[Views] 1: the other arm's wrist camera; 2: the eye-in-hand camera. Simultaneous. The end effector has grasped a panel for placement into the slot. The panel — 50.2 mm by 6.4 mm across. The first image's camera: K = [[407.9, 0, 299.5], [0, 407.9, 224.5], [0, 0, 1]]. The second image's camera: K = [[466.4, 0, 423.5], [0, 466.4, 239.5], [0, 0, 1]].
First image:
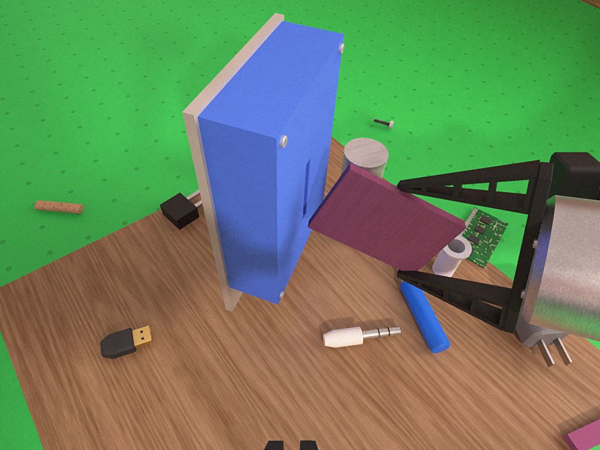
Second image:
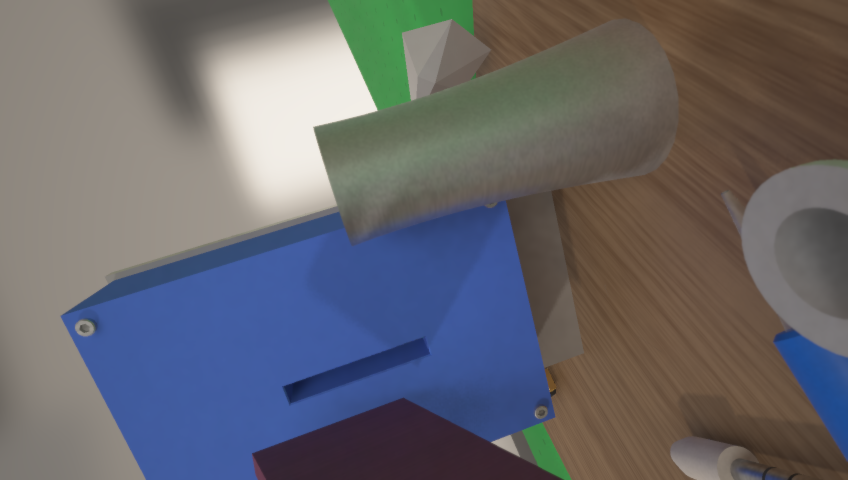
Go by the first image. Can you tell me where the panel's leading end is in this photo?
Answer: (327, 196)
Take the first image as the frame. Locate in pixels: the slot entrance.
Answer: (306, 191)
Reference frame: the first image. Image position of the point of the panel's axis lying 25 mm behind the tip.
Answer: (364, 214)
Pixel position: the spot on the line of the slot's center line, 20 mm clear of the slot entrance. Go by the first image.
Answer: (336, 201)
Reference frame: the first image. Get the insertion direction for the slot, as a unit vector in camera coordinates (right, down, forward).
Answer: [-0.94, -0.29, 0.19]
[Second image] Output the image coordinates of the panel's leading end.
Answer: (335, 432)
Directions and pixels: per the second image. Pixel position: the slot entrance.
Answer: (358, 370)
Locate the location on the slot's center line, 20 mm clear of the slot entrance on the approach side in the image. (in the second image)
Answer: (362, 401)
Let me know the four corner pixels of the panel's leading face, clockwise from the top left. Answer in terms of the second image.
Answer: (251, 453), (403, 397), (406, 415), (255, 474)
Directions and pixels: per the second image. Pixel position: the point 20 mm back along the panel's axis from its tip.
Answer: (359, 454)
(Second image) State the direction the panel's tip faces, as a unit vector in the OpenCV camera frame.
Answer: [-0.50, 0.05, 0.86]
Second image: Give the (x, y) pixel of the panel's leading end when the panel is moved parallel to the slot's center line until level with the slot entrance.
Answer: (334, 404)
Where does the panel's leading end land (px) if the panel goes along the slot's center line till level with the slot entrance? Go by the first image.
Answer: (301, 189)
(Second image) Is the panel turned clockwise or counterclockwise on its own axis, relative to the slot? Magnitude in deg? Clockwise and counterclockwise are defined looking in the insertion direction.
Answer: clockwise, 10.9°
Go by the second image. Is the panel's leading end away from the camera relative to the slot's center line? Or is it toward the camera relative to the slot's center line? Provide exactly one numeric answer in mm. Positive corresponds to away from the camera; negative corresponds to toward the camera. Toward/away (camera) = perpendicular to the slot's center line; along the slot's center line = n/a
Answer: 12
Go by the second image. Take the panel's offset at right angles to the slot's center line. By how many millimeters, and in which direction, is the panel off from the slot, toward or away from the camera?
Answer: 12 mm away from the camera
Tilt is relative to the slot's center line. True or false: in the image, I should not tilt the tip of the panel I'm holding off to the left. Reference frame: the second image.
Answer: True
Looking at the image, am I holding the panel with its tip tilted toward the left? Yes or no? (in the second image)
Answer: Yes
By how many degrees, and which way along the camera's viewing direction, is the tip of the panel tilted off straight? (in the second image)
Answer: 14.1° away from the camera
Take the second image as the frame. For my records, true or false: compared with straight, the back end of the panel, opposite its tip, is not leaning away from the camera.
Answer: True
